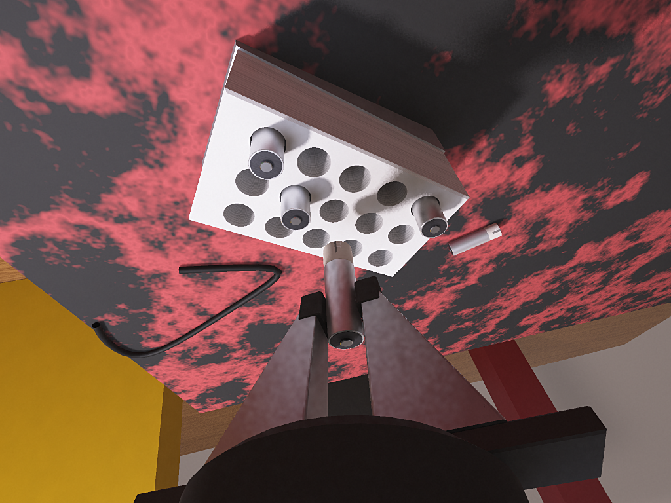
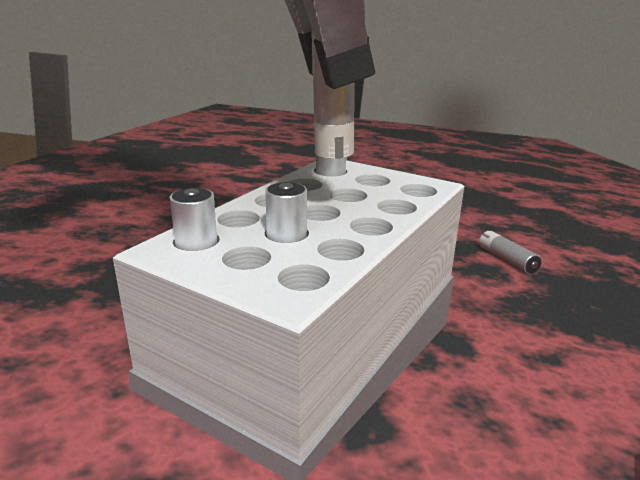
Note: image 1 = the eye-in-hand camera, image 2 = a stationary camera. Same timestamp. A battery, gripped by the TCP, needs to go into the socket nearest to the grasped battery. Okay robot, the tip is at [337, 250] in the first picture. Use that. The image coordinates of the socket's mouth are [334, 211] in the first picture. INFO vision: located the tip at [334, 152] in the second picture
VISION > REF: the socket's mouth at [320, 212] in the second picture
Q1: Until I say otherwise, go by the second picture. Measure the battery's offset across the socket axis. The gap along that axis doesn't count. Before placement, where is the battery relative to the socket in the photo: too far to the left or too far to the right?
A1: It's too far to the right.
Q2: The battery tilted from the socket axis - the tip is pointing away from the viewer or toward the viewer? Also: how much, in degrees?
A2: 1 degree away
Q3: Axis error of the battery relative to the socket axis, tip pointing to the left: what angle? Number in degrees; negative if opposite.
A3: -2
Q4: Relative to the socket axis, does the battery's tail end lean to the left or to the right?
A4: Left
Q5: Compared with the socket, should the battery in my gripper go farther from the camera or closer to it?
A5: It should go farther from the camera.
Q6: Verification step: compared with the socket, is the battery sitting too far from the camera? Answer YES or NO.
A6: NO
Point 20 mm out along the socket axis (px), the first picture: [337, 237]
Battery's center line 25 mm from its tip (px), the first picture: [341, 290]
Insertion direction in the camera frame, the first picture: [-0.09, -0.73, 0.68]
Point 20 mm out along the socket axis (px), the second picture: [321, 163]
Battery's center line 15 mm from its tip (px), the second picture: [334, 112]
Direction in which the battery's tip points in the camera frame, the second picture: [0.02, 0.88, 0.47]
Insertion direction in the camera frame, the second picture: [-0.01, 0.89, 0.45]
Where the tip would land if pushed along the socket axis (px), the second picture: [332, 213]
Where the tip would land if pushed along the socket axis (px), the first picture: [332, 218]
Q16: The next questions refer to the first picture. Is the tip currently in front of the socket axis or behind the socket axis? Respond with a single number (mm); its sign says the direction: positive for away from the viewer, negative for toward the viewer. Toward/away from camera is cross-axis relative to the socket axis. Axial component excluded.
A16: 4.8
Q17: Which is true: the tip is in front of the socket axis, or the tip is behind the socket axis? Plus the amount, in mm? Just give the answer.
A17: 4.8 mm behind
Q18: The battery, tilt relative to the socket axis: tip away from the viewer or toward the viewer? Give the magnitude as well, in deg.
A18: 2 degrees away
